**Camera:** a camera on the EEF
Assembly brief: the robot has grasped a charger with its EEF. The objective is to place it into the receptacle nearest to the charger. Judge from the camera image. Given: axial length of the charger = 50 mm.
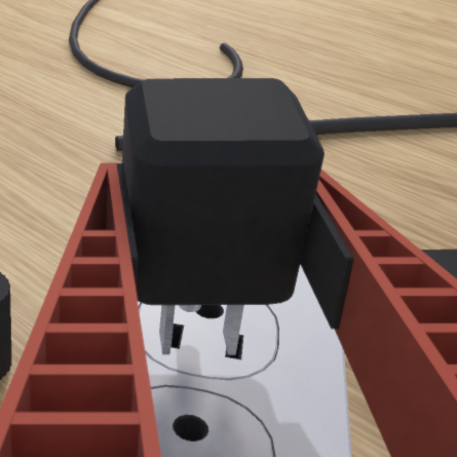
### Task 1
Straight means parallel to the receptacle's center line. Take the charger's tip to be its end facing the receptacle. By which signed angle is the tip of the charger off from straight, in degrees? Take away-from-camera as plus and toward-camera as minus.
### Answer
+5.1°

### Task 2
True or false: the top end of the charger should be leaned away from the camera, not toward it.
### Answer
True

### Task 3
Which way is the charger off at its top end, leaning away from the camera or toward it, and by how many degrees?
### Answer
Toward the camera, 5.1°

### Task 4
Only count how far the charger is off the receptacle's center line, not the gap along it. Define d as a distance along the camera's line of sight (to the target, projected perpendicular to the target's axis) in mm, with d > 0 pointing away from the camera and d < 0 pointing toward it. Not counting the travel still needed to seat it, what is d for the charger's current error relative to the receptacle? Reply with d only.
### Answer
-9.7

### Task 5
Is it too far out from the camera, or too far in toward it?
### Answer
Too far in toward the camera, 9.7 mm.

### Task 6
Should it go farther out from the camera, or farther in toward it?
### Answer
Farther out from the camera, 9.7 mm.

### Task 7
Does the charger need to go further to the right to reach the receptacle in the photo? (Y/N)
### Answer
Y

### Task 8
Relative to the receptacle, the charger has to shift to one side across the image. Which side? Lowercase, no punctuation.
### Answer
right

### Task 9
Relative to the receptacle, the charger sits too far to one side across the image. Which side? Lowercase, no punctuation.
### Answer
left

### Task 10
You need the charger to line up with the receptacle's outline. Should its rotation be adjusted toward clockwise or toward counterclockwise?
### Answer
It should be adjusted toward clockwise.

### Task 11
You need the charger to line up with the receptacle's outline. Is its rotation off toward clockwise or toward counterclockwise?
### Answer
It's off toward counterclockwise.

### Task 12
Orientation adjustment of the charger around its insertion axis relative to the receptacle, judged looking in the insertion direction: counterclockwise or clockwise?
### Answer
clockwise
